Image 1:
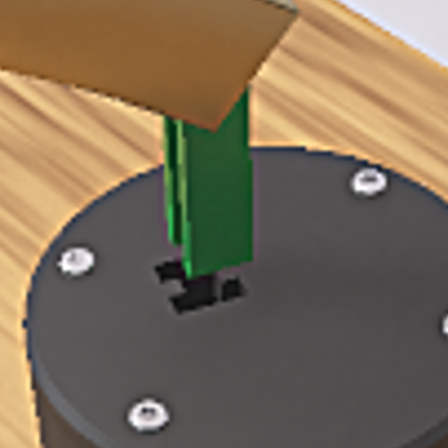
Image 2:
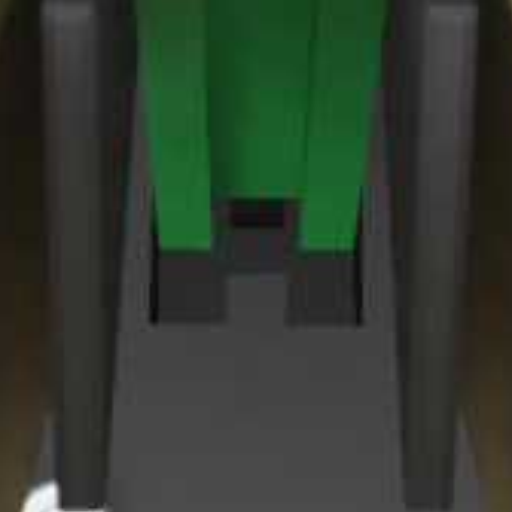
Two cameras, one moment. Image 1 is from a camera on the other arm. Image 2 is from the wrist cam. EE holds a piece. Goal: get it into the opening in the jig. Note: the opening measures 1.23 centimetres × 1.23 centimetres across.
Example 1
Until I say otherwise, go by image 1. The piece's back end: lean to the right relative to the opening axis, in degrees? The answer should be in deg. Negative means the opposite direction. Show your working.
Bottom at (210, 248)
20 mm back along its center line: (206, 153)
If it were straight, that would be at (206, 153)
The difference has a component of 0.5 px to the right
At about 6.46 px/mm, that's 0.5 / 6.46 = 0.1 mm
Its back end leans asin(0.1 / 20) = 0° that way
=> 0
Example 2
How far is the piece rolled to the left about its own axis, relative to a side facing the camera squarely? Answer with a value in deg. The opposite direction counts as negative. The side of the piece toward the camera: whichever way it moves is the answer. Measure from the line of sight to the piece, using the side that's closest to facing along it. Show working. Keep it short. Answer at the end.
Across its bottom, its midline runs from (179, 256) to (241, 239)
Square to the camera, that would run from (177, 249) to (243, 246)
So it's rolled about 18° to the right
=> -18
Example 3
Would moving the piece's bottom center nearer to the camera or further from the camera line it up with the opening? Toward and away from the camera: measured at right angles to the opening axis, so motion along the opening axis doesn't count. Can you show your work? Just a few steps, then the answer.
Image 1: bottom at (210, 248), opening at (200, 280)
Image 2: bottom at (257, 155), opening at (257, 220)
Let g be the gap along the axis, d the offset away from image 1's camera, and s the offset to the right in image 1
s ≈ 2.0 mm
In image 1 it looks 5.1 mm out along the axis: 0.72 g + 0.69 d = 5.1
In image 2 it looks 0.0 mm across the axis (right is positive): -0.95 d + 0.31 s = 0.0
Solving: g = 6.5 mm, d = 0.7 mm
=> nearer
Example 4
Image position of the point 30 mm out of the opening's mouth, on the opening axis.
(192, 139)
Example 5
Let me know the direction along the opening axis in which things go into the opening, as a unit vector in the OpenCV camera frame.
[0.04, 0.66, 0.75]
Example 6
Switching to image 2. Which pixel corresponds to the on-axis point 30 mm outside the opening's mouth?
(258, 68)
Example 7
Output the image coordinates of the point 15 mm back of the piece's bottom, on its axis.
(258, 76)
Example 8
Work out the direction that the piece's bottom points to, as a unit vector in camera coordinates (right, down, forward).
[-0.05, 0.42, 0.91]
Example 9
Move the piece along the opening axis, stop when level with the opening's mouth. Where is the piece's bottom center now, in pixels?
(257, 185)
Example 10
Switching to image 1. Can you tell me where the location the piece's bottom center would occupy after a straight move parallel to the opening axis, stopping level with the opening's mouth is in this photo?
(212, 276)
